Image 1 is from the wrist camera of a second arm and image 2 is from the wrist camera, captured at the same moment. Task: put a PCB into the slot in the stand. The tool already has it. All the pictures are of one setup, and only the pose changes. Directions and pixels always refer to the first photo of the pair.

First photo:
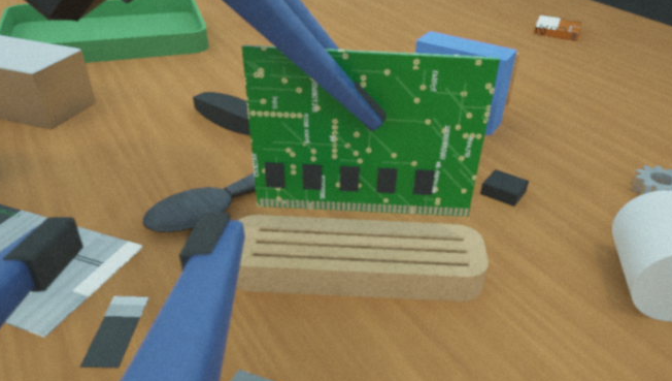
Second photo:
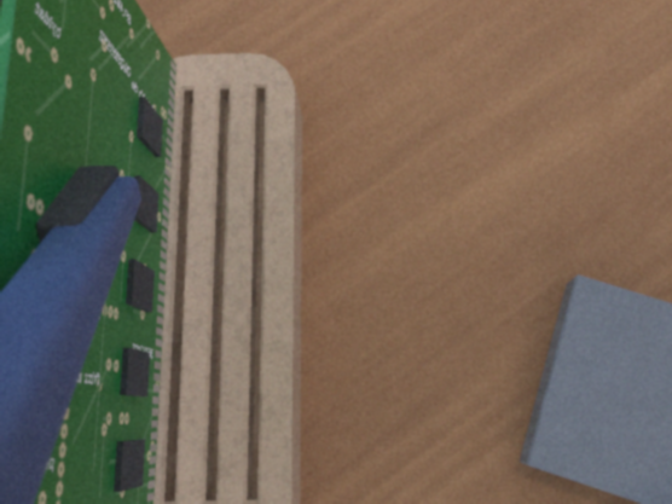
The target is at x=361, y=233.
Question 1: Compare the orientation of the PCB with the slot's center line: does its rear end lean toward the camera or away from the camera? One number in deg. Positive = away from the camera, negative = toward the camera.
0
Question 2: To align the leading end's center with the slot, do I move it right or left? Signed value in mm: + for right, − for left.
0.0
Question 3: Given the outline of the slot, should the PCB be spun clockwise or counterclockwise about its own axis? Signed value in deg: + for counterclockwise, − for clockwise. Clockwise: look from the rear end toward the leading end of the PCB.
0
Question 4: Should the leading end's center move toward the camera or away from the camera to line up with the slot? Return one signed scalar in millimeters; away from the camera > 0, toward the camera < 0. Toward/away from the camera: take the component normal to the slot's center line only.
0.0
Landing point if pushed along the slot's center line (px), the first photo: x=361, y=233

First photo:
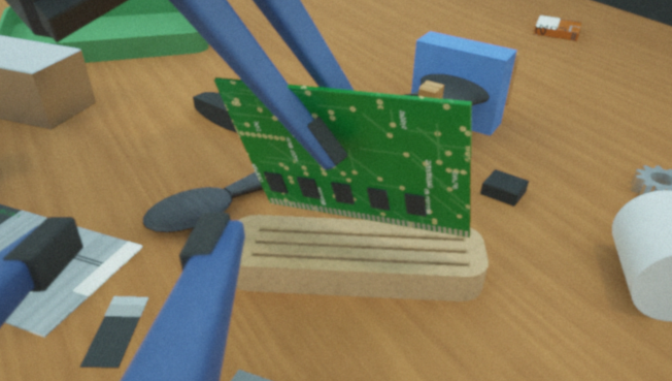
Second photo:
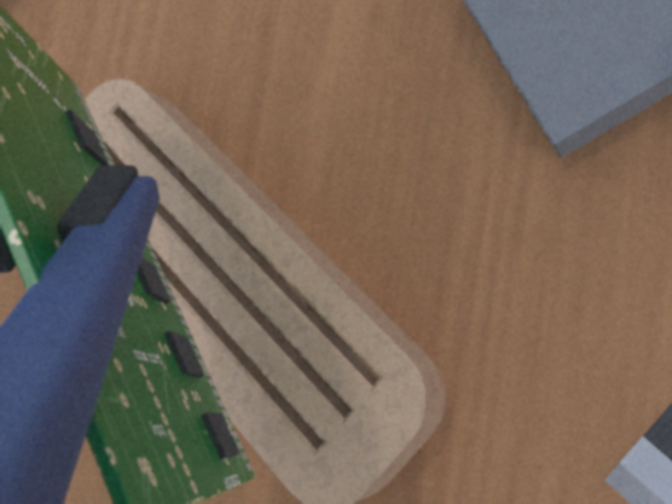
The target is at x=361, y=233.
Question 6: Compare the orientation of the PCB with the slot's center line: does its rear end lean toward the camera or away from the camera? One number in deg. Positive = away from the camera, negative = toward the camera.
-16
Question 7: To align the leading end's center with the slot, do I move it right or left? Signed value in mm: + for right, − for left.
-0.8
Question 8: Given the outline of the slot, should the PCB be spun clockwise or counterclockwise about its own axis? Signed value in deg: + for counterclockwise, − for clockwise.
18
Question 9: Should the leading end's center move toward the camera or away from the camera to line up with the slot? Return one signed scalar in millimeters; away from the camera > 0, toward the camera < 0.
3.0
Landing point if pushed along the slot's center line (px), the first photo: x=363, y=238
